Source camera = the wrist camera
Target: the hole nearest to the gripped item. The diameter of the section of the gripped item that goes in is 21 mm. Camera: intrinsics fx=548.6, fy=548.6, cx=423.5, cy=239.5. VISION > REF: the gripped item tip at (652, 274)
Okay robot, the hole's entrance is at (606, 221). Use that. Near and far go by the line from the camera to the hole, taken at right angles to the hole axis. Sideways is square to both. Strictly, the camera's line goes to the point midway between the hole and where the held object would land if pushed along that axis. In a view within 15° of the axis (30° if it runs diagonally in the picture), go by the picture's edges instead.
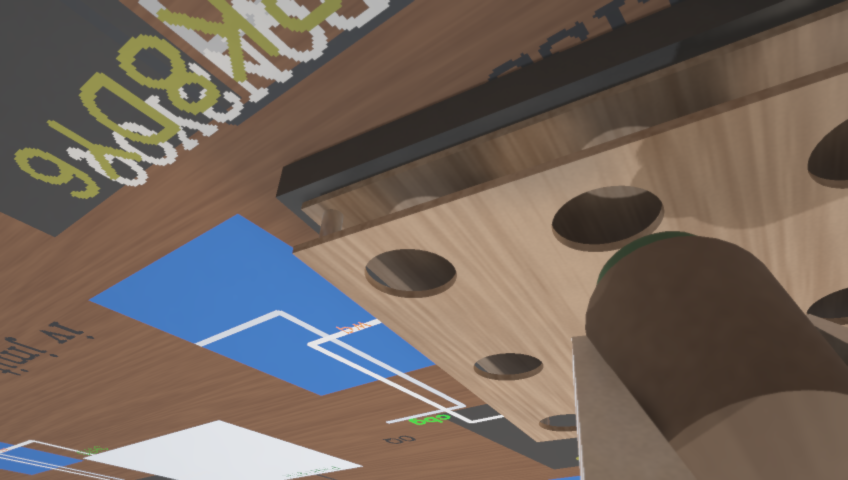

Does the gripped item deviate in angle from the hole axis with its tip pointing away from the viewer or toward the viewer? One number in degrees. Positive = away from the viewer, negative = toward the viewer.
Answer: 10
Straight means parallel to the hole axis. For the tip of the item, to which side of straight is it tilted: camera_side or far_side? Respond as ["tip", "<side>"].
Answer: ["tip", "far_side"]
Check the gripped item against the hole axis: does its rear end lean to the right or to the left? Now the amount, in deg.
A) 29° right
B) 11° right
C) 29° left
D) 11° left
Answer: B
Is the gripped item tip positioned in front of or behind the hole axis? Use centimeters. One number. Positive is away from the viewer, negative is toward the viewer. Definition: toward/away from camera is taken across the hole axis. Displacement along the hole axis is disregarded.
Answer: -0.41
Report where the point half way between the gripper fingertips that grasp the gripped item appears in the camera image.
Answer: (686, 337)
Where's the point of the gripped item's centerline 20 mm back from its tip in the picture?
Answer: (706, 367)
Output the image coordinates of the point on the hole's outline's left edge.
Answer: (552, 233)
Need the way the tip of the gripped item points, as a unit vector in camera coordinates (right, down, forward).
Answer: [-0.08, -0.65, 0.76]
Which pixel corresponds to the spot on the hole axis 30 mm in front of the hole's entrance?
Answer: (635, 360)
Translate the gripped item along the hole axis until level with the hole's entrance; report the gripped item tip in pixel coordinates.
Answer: (634, 202)
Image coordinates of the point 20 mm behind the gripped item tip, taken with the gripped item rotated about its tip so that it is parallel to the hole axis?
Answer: (680, 383)
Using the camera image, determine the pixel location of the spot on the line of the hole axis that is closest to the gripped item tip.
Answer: (621, 291)
